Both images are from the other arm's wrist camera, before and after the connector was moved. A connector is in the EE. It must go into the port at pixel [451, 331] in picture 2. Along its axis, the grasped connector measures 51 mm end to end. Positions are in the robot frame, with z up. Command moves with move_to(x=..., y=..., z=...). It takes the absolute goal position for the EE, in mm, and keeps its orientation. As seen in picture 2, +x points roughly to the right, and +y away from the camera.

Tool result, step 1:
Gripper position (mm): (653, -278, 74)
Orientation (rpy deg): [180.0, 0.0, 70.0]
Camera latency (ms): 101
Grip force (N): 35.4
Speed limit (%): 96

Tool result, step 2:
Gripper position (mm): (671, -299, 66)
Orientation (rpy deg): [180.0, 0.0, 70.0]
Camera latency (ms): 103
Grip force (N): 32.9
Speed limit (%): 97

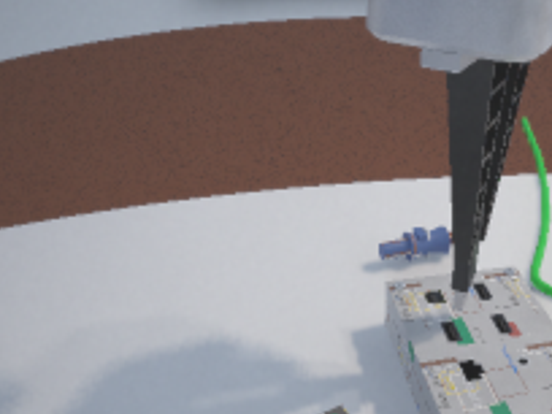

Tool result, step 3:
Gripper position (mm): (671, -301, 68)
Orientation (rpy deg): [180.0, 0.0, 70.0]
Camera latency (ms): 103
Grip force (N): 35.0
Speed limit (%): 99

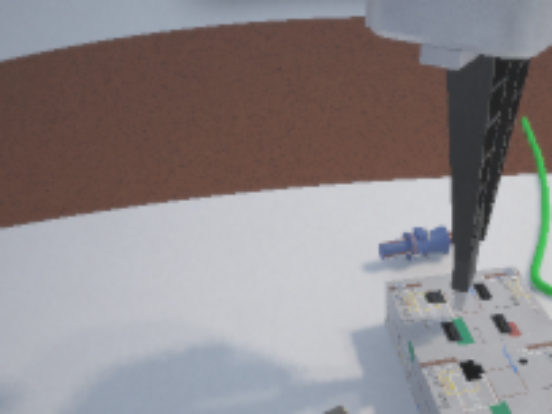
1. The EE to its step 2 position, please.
move_to(x=671, y=-299, z=66)
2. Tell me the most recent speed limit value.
99%
